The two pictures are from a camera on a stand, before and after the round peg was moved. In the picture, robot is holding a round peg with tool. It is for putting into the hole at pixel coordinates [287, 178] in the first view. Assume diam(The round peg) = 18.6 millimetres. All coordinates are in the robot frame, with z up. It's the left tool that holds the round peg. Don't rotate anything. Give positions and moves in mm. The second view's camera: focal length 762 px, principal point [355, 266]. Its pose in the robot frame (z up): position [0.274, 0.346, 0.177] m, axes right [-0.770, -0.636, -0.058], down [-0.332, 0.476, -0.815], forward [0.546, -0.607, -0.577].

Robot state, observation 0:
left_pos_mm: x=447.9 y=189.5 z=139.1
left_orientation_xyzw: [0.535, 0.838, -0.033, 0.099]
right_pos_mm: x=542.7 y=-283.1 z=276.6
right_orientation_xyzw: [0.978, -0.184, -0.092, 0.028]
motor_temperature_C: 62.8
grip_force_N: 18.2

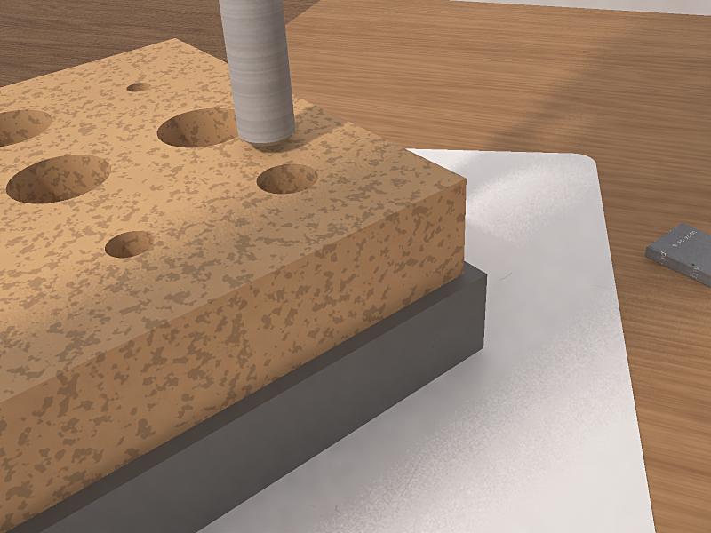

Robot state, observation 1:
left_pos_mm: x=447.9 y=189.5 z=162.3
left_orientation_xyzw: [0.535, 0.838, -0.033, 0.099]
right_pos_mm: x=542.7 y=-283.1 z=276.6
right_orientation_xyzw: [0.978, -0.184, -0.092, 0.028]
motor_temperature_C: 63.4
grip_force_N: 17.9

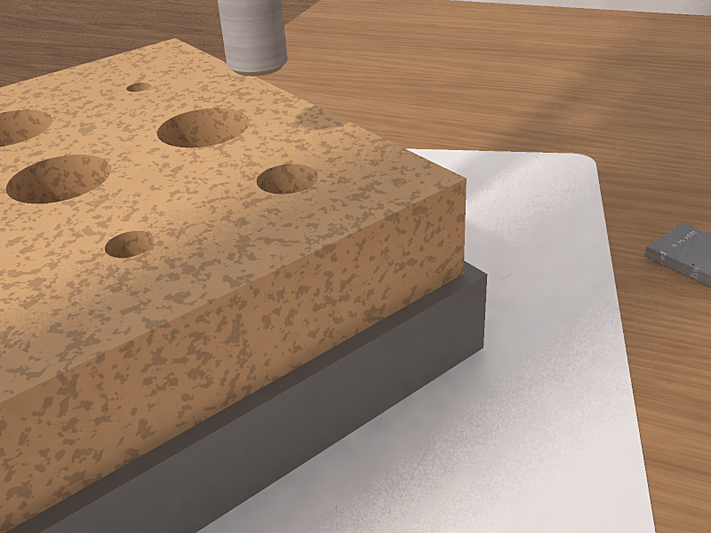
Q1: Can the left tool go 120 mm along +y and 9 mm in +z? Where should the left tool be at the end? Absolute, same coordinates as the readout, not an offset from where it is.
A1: x=447.9 y=309.5 z=171.3

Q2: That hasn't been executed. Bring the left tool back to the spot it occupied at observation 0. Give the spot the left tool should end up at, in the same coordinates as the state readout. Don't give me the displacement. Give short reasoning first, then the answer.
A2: Now at x=447.9 y=189.5 z=162.3
Move by x=0.0 y=0.0 z=-23.2
x: 447.9 + 0.0 = 447.9
y: 189.5 + 0.0 = 189.5
z: 162.3 - 23.2 = 139.1
So: x=447.9 y=189.5 z=139.1
